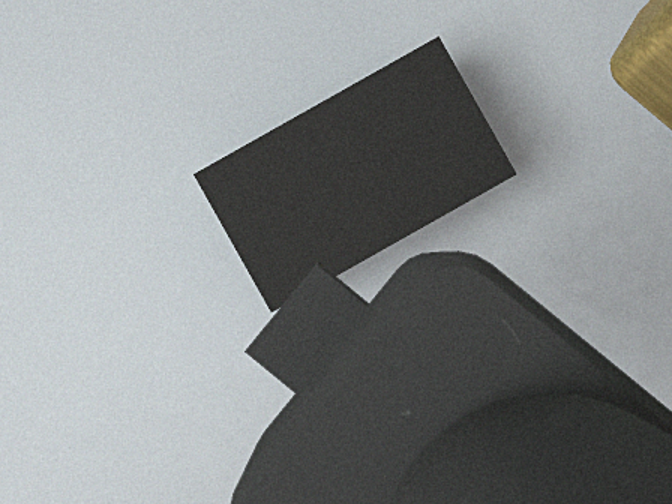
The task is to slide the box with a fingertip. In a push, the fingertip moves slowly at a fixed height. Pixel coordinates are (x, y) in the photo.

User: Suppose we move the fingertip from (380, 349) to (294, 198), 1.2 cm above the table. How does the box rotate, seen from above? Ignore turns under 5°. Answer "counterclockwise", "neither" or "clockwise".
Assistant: clockwise
